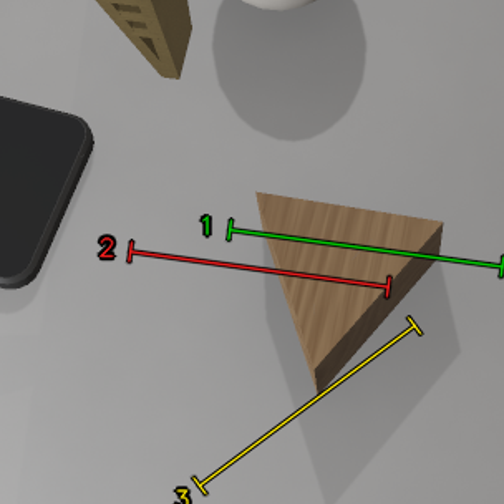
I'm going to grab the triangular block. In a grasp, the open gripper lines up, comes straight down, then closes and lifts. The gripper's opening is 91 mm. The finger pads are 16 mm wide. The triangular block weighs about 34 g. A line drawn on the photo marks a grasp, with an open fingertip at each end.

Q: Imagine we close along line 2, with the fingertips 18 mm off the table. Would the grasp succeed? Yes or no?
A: No
